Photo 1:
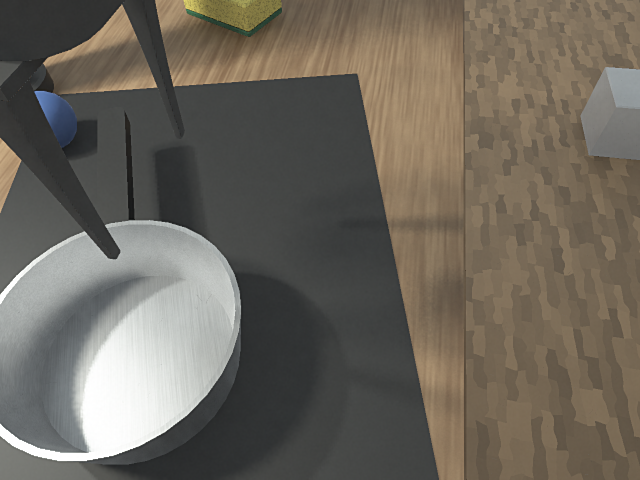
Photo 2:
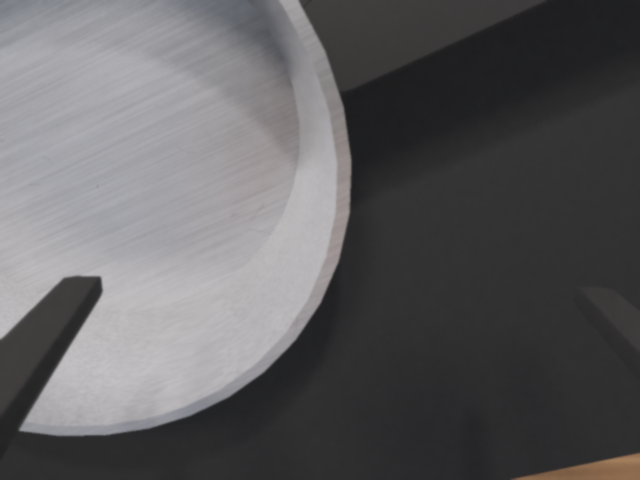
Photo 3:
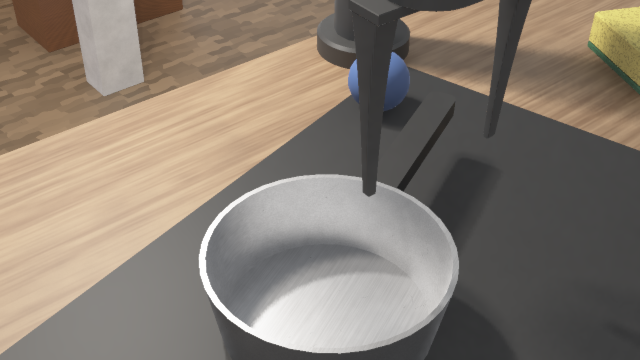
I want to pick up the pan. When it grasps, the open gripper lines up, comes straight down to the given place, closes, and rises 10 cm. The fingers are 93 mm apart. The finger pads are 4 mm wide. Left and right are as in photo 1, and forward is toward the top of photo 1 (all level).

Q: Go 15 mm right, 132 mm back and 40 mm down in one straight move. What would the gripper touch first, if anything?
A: Nothing
